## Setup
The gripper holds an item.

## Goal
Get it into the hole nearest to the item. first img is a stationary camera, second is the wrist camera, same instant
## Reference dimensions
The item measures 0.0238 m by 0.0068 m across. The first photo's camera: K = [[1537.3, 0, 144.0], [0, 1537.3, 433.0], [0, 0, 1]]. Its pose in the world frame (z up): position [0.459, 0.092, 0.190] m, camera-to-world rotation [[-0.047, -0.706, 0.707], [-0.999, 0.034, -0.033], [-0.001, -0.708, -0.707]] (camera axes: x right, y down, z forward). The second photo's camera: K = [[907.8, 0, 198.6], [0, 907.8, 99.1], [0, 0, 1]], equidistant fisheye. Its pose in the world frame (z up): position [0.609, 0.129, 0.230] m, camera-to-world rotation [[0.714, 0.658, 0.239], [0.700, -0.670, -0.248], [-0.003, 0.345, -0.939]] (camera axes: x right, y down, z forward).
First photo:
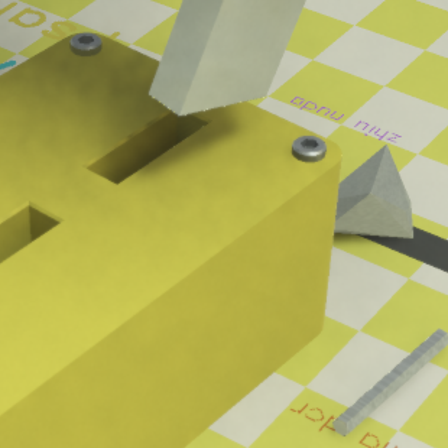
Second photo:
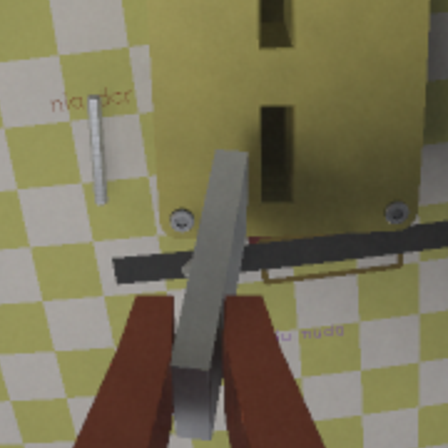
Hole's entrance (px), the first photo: (148, 142)
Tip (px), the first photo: (208, 96)
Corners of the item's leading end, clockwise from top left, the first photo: (148, 94), (236, 77), (265, 97), (178, 116)
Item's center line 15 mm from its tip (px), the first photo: (241, 12)
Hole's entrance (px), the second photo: (277, 155)
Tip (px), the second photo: (231, 190)
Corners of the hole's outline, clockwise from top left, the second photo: (261, 107), (292, 106), (292, 201), (261, 202)
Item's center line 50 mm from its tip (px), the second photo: (196, 379)
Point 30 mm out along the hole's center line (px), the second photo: (288, 215)
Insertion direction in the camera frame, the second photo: [0.00, -0.34, 0.94]
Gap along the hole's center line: 13 mm
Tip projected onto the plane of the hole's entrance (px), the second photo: (230, 166)
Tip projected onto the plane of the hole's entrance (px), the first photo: (206, 160)
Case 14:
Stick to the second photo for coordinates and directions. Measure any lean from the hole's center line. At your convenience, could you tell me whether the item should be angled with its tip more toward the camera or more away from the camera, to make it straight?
Away
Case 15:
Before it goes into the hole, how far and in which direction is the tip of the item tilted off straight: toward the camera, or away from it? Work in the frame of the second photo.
17° toward the camera
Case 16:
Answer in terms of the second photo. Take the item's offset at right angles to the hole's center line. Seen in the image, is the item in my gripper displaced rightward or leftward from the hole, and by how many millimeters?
Leftward, 11 mm
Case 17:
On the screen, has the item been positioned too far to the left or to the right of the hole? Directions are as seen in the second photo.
It has been positioned too far to the left.
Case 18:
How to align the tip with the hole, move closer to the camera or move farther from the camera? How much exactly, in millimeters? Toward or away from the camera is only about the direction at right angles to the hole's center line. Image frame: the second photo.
Closer, 1 mm
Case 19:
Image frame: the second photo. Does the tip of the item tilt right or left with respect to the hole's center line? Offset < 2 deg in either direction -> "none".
Right
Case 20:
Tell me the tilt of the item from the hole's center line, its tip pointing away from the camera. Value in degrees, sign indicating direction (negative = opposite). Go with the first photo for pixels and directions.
-8
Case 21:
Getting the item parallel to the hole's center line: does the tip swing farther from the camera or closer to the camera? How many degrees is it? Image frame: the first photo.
Farther, 8 deg
